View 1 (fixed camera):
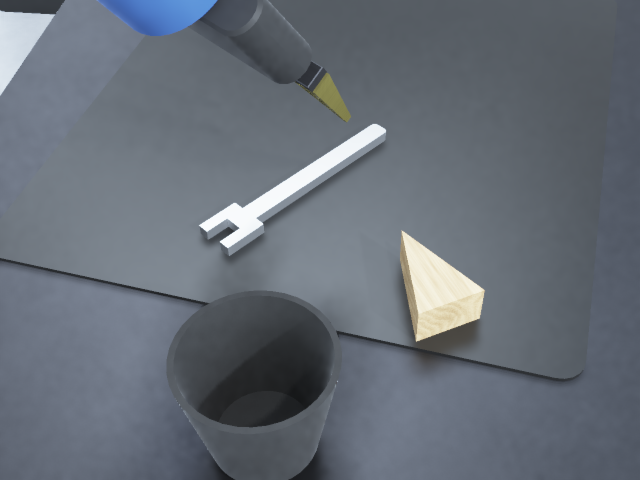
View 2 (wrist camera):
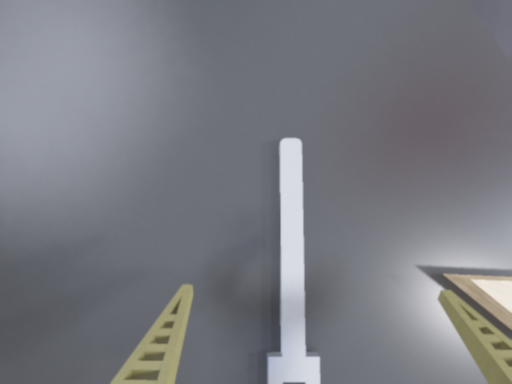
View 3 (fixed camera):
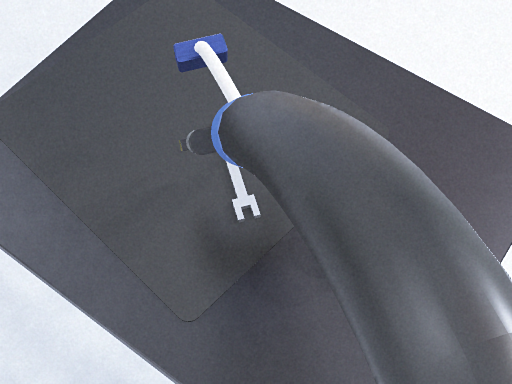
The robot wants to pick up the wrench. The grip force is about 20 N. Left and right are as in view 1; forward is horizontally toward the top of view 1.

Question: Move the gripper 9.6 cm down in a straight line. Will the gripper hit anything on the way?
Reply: Yes
